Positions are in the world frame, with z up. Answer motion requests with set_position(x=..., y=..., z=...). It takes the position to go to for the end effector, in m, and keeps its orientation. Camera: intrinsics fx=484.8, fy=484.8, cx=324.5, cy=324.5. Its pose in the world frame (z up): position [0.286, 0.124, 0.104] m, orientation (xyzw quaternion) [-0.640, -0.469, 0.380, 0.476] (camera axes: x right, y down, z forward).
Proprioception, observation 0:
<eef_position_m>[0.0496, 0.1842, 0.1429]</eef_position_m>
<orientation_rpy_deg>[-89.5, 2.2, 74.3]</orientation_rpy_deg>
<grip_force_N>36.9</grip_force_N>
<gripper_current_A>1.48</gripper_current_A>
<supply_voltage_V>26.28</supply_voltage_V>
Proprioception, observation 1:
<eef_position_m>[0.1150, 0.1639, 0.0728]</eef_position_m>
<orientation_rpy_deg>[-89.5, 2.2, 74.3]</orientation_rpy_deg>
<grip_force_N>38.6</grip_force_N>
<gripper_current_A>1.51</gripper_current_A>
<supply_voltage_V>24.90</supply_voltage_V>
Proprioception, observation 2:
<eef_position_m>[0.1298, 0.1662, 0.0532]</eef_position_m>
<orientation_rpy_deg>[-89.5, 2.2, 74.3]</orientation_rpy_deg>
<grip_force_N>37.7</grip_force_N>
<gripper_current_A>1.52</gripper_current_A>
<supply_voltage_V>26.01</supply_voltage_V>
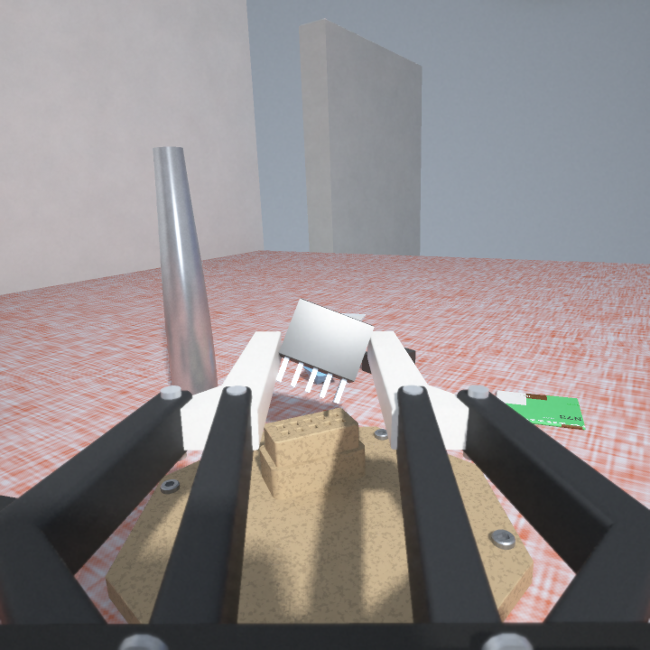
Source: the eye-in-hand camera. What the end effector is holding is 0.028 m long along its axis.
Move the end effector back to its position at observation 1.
set_position(x=0.1150, y=0.1639, z=0.0728)

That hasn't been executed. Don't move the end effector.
set_position(x=0.1298, y=0.1662, z=0.0532)

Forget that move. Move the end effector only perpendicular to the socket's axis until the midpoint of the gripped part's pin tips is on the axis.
set_position(x=0.1259, y=0.1679, z=0.0532)
